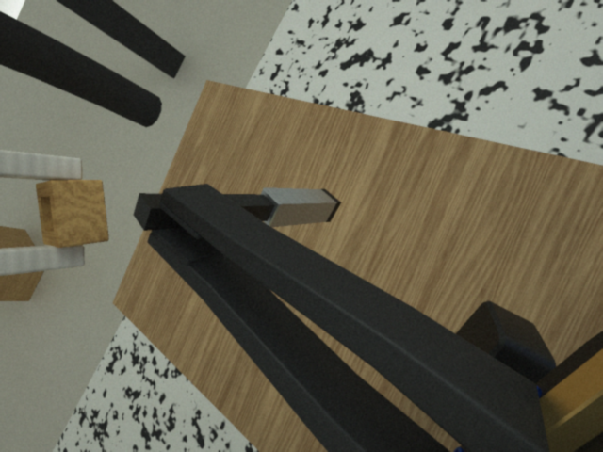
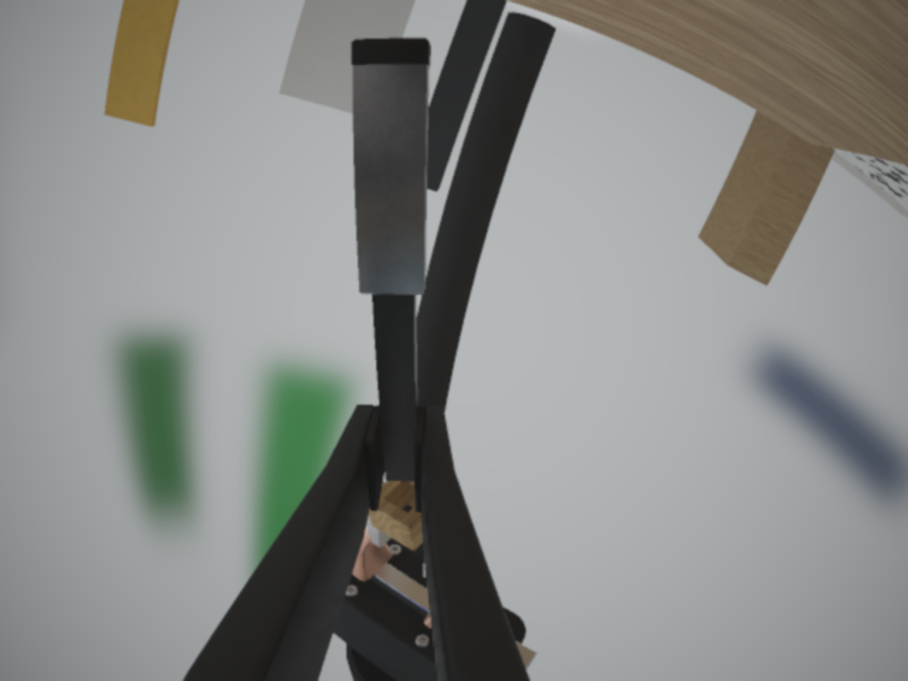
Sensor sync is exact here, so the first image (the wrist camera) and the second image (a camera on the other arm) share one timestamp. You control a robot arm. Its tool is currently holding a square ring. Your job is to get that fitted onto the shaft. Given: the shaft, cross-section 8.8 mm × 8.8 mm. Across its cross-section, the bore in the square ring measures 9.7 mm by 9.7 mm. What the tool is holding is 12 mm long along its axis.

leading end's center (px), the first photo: (95, 210)
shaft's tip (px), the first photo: (141, 211)
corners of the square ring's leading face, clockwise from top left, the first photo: (82, 183), (102, 179), (109, 241), (89, 238)
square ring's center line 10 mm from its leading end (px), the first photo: (54, 213)
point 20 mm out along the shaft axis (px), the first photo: (69, 214)
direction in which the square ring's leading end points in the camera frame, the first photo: [0.65, -0.11, 0.76]
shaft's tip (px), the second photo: (402, 469)
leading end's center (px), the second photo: (405, 495)
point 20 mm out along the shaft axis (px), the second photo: (405, 514)
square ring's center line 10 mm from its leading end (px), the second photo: (408, 516)
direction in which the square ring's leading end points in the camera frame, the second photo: [-0.02, -0.88, -0.48]
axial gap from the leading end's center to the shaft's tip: 13.0 mm
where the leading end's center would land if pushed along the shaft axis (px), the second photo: (403, 465)
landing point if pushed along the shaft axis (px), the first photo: (139, 209)
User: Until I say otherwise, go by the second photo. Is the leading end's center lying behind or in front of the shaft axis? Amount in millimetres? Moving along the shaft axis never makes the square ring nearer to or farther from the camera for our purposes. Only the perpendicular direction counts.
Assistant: 1.6 mm behind
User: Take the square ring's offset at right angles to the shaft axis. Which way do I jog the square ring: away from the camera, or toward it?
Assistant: toward
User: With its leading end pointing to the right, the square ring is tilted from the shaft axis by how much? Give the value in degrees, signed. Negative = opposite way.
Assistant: -3
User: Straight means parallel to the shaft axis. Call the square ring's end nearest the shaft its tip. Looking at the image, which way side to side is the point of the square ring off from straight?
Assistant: Left
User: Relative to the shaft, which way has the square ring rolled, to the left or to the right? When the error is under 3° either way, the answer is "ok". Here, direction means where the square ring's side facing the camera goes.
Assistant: left
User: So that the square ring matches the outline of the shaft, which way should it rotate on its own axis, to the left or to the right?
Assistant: right
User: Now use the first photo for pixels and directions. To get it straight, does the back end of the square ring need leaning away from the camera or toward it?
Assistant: Toward the camera
